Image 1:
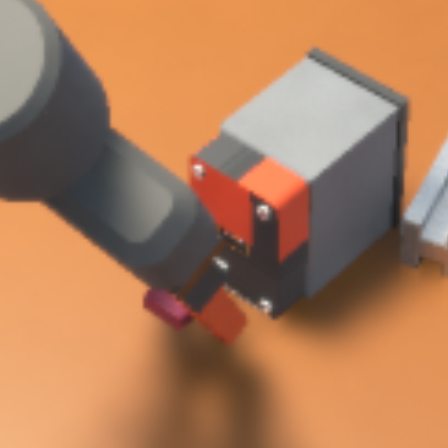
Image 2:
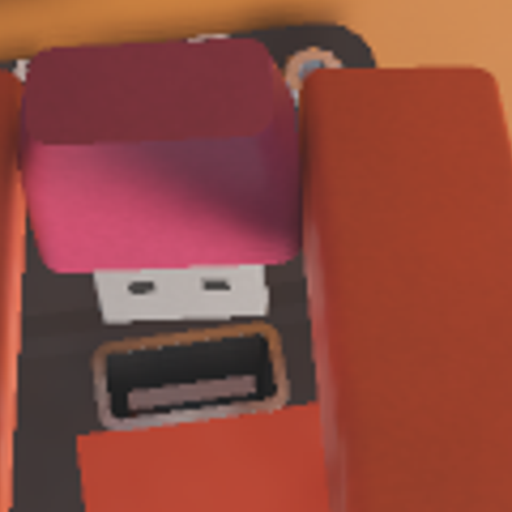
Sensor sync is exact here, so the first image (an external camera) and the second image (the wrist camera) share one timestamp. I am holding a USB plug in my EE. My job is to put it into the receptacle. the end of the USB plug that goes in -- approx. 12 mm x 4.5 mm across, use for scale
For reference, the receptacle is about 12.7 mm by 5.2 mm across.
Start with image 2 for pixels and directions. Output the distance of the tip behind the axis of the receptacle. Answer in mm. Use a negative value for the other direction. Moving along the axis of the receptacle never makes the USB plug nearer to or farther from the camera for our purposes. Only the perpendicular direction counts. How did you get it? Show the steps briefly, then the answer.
Image 2: tip at (184,290), receptacle at (189,376)
Image 1: tip at (214,260), receptacle at (232,240)
Let g be the gap along the axis, d the offset away from image 2's camera, and s the offset to the right in image 2
s ≈ -0.6 mm
In image 2 it looks 5.9 mm out along the axis: 0.4 g + 0.92 d = 5.9
In image 1 it looks 9.2 mm out along the axis: 0.87 g + 0.46 d + 0.19 s = 9.2
Solving: g = 9.5 mm, d = 2.3 mm
So: 2.3
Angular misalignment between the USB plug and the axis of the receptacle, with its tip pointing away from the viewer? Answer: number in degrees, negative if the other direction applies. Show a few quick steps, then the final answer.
Tip at (184,290)
30 mm back along its center line: (148,91)
If it were straight, that would be at (189,85)
The difference has a component of 6.5 px toward the viewer
At about 13.74 px/mm, that's 6.5 / 13.74 = 0.5 mm
Its rear end leans asin(0.5 / 30) = 1° that way, so its tip points away from the viewer
So: 1
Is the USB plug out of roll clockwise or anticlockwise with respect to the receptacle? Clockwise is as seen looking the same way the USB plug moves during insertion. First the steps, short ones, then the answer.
Across its tip, its midline runs from (103,294) to (265,287)
Matched to the receptacle, that would run from (103,304) to (264,276)
So it's rolled about 8° clockwise
So: Clockwise
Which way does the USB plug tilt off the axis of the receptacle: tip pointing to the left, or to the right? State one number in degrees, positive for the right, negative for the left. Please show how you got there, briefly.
Tip at (184,290)
30 mm back along its center line: (148,91)
If it were straight, that would be at (189,85)
The difference has a component of 40.1 px to the left
At about 15.27 px/mm, that's 40.1 / 15.27 = 2.6 mm
Its rear end leans asin(2.6 / 30) = 5° that way, so its tip points to the right
So: 5
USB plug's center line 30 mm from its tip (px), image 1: (161,313)
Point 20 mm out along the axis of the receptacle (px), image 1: (193,272)
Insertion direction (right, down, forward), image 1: [0.67, -0.58, 0.47]
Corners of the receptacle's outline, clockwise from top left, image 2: (102,354), (266,332), (278,398), (111,421)
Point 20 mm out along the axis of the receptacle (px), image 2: (193,255)
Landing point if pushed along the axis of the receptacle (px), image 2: (182,347)
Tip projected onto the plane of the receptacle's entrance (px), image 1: (232,245)
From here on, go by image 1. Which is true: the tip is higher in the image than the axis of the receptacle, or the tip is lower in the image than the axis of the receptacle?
Lower
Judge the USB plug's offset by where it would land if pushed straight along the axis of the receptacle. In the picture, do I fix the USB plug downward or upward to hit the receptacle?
Fix it upward in the picture.
